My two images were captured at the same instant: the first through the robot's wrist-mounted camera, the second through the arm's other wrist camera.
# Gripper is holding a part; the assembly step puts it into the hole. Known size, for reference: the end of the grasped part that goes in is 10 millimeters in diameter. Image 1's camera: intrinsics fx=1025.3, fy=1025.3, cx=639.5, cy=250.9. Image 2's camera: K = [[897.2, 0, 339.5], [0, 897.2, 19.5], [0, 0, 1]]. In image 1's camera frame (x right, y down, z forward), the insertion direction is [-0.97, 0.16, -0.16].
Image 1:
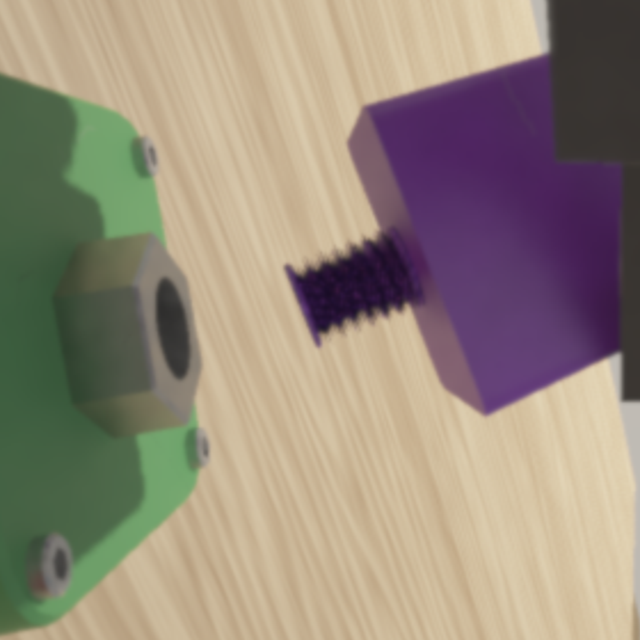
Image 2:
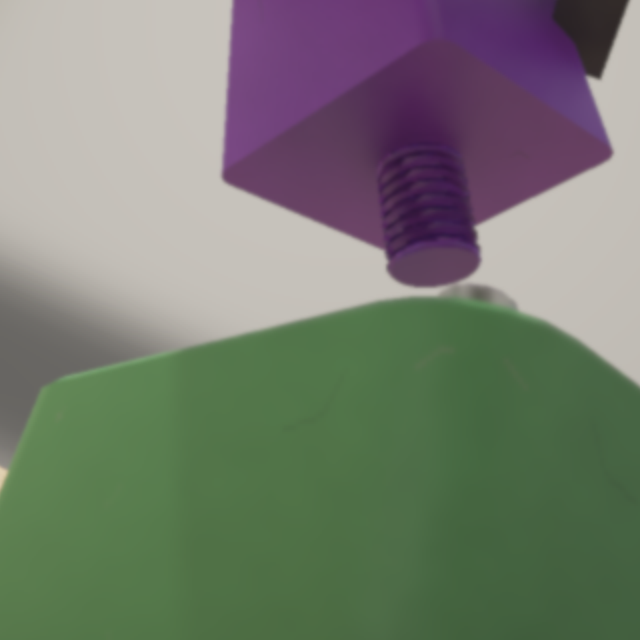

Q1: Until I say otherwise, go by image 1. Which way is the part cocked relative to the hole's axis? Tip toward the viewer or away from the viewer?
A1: Toward

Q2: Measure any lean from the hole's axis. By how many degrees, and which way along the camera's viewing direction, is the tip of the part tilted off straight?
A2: 9.7° toward the camera
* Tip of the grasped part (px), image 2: (435, 268)
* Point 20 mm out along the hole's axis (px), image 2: (464, 192)
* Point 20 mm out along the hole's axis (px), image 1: (375, 295)

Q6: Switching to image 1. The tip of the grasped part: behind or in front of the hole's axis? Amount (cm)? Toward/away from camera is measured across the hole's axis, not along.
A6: Behind, 0.28 cm

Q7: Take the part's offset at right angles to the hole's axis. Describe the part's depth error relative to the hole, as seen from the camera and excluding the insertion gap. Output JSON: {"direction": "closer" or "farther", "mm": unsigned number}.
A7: {"direction": "farther", "mm": 2.8}
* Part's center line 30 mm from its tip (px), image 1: (557, 209)
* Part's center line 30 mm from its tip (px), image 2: (400, 41)
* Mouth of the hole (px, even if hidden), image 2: (441, 380)
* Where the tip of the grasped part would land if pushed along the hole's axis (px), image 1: (181, 326)
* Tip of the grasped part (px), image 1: (299, 307)
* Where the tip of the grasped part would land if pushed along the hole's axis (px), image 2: (419, 384)
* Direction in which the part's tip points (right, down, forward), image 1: [-0.88, 0.36, -0.31]

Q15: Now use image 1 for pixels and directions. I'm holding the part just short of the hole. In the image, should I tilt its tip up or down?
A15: Up

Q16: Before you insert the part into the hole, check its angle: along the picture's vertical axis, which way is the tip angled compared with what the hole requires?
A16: Down
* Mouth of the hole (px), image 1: (173, 328)
